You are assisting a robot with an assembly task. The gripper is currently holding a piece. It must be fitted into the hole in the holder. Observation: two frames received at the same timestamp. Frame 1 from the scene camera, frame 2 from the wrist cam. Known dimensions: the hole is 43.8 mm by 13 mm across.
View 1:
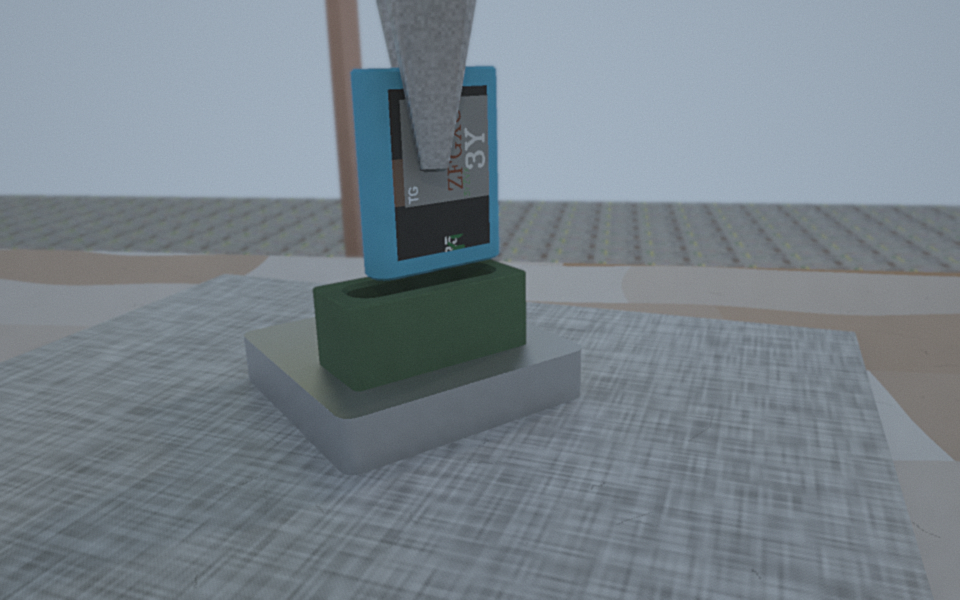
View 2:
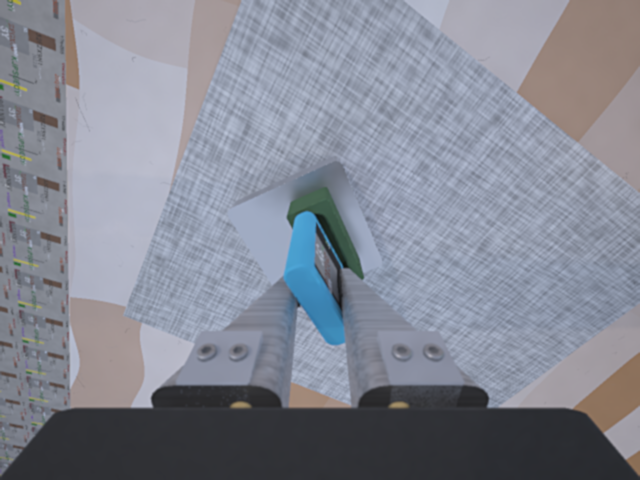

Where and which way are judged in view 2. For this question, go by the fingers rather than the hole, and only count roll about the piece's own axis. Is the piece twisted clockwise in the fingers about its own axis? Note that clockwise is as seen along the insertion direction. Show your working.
Across its leading end, its midline runs from (311, 248) to (327, 241)
Square in the fingers, that would run from (310, 244) to (328, 244)
So it's rolled about 27° counterclockwise
Answer: No

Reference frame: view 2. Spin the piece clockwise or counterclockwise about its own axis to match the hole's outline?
Clockwise

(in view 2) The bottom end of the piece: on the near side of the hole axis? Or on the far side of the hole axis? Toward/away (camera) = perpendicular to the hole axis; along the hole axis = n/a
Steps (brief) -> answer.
View 2: leading end at (319, 244), hole at (327, 249)
View 1: leading end at (435, 265), hole at (422, 278)
Let g be the gap along the axis, d the offset away from view 2's camera, and s the offset to the right in view 2
s ≈ -4.3 mm
In view 2 it looks -2.7 mm out along the axis: 0.47 g + 0.88 d + 0.02 s = -2.7
In view 1 it looks 3.7 mm out along the axis: 0.96 g - 0.03 d - 0.27 s = 3.7
Solving: g = 2.5 mm, d = -4.3 mm
Answer: Near side

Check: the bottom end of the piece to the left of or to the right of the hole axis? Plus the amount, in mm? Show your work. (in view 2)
Leading end at (319, 244), hole at (327, 249)
Gap along the axis ≈ 2.5 mm
Pushed straight in, it lands at (319, 242)
Its miss has a component of 7.7 px left
Scale that way ≈ 1.78 px/mm
Offset = 7.7 / 1.78 = 4.3 mm
Answer: 4.3 mm left
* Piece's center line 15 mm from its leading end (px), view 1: (432, 213)
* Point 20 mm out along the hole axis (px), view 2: (328, 268)
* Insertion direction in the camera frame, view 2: [0.00, -0.44, 0.90]
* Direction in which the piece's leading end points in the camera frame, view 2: [0.00, -0.44, 0.90]
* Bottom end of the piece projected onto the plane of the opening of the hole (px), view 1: (435, 273)
